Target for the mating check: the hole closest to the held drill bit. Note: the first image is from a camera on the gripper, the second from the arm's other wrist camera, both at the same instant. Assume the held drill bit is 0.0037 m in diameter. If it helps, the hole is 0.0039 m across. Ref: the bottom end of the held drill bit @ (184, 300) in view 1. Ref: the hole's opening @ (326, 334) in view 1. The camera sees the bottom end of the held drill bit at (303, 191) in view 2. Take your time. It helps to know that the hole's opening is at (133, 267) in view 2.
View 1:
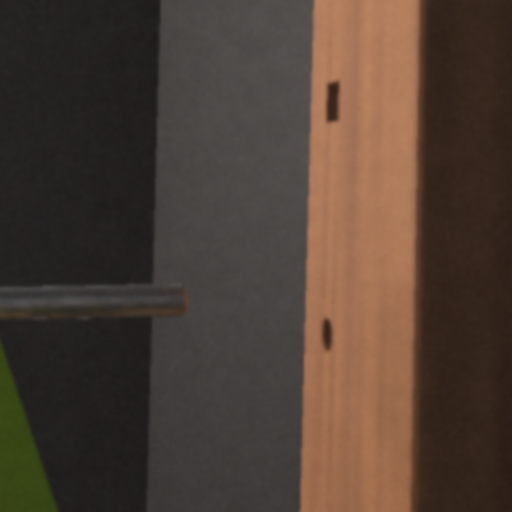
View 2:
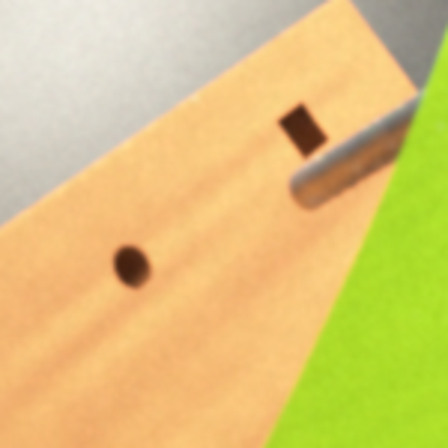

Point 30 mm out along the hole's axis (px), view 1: (72, 316)
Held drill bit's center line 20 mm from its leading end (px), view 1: (12, 303)
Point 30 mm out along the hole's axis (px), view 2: (349, 96)
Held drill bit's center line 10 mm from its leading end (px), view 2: (378, 145)
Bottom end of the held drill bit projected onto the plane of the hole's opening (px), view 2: (181, 284)
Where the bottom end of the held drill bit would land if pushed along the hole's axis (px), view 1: (337, 311)
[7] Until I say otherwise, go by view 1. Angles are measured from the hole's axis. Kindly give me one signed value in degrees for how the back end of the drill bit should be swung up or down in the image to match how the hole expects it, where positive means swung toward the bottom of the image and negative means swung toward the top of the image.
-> -5°
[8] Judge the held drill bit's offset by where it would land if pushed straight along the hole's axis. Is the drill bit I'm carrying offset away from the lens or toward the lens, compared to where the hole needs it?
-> It's offset toward the lens.
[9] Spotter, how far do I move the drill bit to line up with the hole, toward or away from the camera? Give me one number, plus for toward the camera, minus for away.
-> -4.2 mm
